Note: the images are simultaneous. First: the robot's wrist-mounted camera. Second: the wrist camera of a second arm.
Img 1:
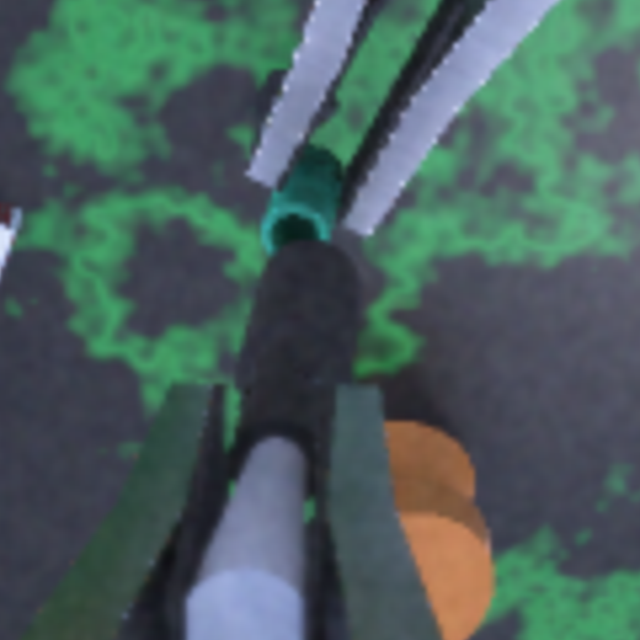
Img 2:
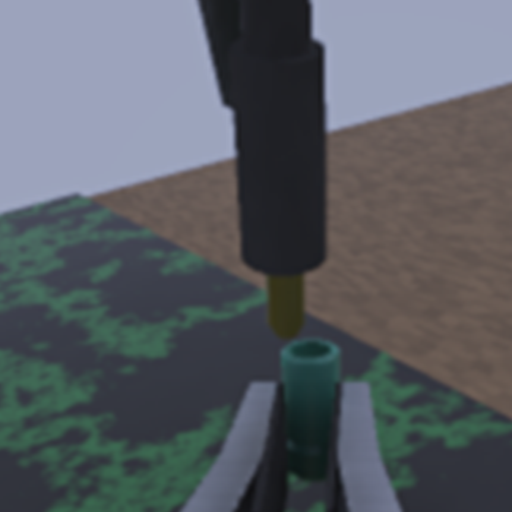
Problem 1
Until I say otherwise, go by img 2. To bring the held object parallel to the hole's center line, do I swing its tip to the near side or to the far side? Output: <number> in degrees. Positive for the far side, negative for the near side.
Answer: -10
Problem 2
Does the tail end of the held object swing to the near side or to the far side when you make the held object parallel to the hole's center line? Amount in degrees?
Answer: far side, 10°
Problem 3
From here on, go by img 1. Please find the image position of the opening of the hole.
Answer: (294, 236)
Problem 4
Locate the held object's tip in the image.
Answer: (316, 257)
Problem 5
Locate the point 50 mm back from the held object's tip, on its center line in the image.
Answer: (293, 381)
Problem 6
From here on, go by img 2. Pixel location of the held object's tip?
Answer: (287, 333)
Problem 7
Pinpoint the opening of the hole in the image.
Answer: (310, 350)
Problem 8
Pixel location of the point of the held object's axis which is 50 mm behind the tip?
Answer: (277, 37)
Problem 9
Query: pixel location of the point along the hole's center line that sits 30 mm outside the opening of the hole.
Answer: (304, 176)
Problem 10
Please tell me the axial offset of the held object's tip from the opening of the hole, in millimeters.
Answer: 3 mm
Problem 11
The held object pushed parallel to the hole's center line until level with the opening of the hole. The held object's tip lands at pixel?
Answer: (287, 350)
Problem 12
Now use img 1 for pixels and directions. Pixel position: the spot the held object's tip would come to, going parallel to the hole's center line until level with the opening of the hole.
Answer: (319, 247)
